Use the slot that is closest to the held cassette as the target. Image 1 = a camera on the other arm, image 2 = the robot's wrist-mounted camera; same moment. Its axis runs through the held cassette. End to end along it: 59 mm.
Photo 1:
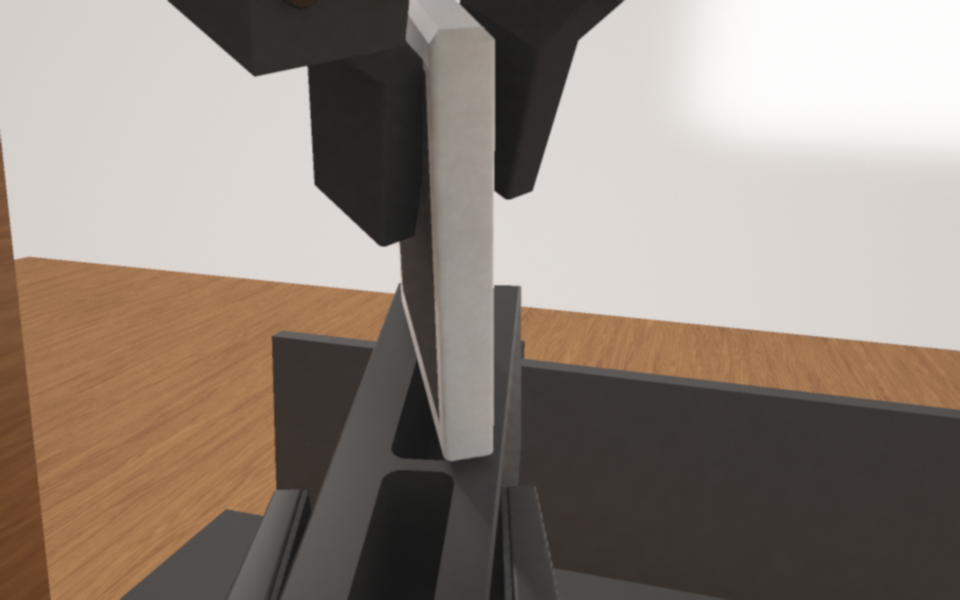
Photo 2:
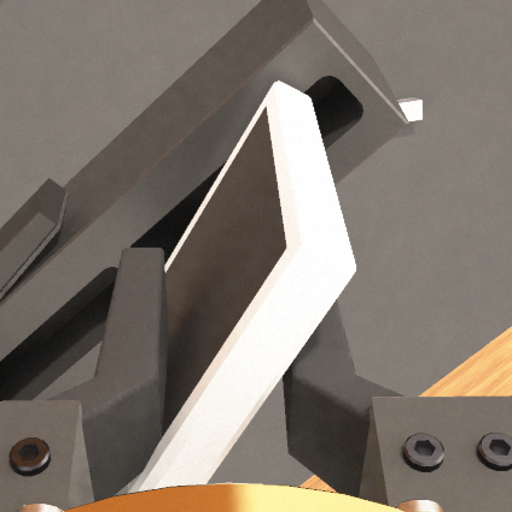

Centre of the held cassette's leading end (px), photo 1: [441, 370]
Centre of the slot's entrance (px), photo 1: [445, 362]
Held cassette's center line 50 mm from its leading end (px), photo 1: [430, 66]
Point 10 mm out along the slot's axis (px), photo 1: [442, 311]
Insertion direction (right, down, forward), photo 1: [0.02, 0.87, 0.50]
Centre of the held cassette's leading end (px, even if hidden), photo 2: [226, 198]
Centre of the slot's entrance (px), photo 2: [241, 185]
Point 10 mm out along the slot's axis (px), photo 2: [242, 208]
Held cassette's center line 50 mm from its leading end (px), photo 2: [231, 360]
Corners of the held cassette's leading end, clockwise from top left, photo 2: [278, 85], [303, 99], [180, 299], [156, 288]
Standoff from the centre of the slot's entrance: 0.7 mm
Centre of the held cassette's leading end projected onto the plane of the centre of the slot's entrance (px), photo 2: [226, 196]
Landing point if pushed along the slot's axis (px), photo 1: [441, 374]

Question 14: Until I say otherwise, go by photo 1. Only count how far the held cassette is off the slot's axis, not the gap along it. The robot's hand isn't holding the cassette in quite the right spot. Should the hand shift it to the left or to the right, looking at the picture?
It should shift it to the right.

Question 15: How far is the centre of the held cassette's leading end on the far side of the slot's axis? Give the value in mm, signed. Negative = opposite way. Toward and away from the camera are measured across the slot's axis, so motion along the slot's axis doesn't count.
-3.3

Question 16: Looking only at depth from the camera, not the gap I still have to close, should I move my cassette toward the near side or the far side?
Toward the far side.

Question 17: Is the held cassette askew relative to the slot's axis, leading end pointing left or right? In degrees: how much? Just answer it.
Left, 1 deg

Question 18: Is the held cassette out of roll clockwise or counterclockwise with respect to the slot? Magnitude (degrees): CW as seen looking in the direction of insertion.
Counterclockwise, 18 deg

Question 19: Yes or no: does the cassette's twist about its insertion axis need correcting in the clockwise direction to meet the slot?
Yes

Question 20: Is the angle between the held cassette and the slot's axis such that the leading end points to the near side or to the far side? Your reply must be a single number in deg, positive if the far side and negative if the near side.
1

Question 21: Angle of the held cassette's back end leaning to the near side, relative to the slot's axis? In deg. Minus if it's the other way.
1

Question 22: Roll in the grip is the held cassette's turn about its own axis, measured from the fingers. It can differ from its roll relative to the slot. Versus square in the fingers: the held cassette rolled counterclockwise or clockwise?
Clockwise
